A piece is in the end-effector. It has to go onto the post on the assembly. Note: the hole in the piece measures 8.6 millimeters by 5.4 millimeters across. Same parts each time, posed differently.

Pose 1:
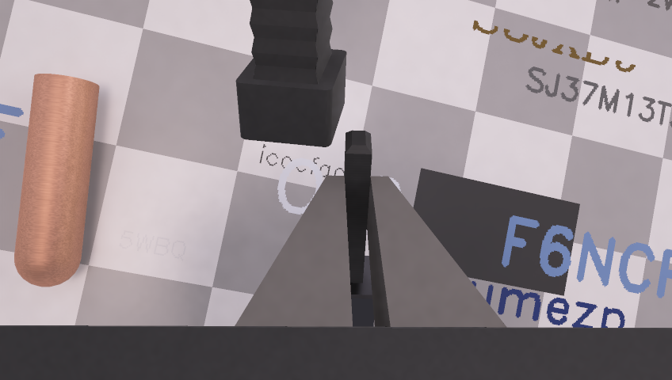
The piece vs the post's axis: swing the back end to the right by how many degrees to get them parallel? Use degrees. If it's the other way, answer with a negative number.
0.0

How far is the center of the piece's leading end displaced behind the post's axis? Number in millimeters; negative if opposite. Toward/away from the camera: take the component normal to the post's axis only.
5

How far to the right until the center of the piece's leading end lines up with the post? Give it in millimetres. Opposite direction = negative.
12

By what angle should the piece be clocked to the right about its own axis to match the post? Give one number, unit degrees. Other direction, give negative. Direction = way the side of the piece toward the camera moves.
7.2

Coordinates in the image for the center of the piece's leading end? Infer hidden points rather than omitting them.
(295, 119)

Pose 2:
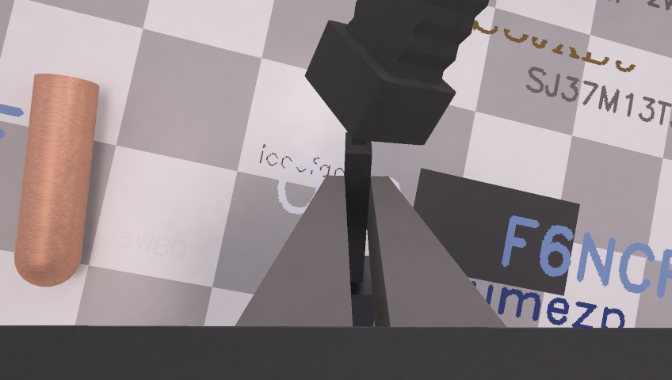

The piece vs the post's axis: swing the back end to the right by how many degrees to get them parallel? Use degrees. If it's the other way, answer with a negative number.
-22.3

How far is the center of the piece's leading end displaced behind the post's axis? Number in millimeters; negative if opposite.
-2

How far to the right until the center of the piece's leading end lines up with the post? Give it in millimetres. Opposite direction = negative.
-1

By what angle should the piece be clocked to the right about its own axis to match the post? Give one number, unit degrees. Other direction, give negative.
-30.8

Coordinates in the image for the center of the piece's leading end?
(363, 110)

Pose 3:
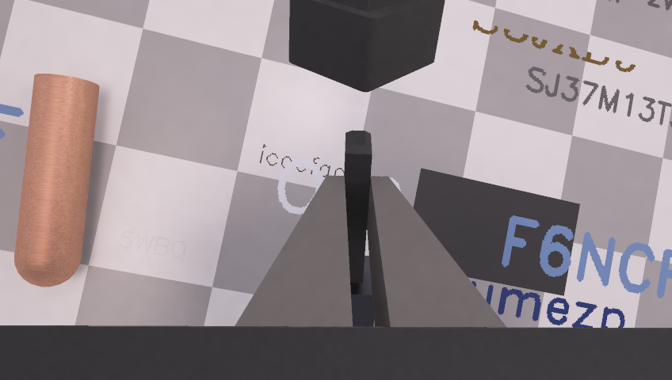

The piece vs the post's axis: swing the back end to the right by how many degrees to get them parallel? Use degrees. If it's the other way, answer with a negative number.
-2.4

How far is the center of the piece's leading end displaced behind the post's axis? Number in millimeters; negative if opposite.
-3

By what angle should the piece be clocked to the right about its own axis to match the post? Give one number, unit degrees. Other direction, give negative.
39.1

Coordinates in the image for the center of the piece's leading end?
(362, 62)

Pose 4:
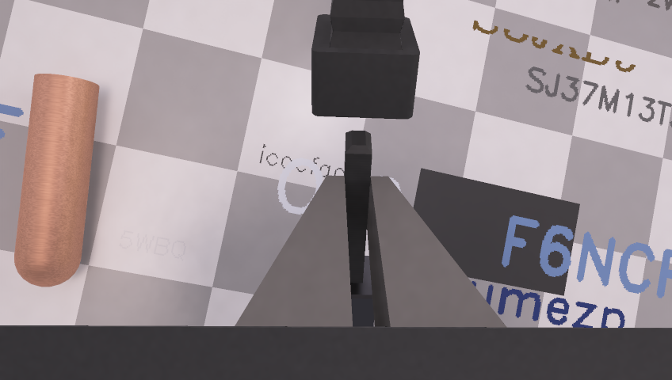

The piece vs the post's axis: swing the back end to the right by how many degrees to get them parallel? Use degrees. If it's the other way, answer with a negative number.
0.0

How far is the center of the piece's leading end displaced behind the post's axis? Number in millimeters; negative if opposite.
0

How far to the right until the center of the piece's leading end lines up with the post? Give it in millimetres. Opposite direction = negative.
0

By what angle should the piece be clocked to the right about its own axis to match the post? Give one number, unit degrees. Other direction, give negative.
0.0

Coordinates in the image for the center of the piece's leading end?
(361, 93)

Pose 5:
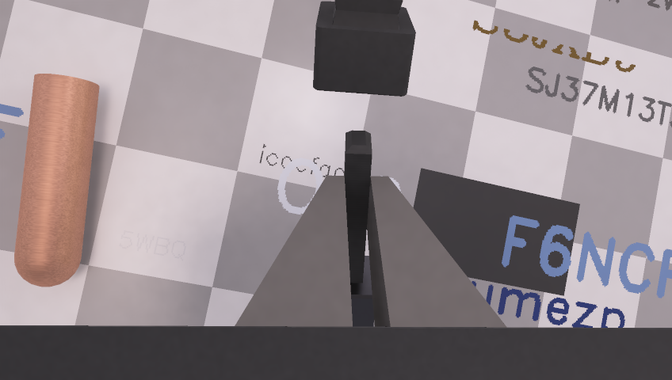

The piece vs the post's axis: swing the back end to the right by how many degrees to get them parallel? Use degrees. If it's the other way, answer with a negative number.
-2.4

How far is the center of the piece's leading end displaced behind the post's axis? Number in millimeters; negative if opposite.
8

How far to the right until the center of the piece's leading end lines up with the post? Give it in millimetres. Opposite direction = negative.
1

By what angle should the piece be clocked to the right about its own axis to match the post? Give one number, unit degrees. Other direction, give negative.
0.0

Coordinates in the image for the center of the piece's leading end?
(359, 74)
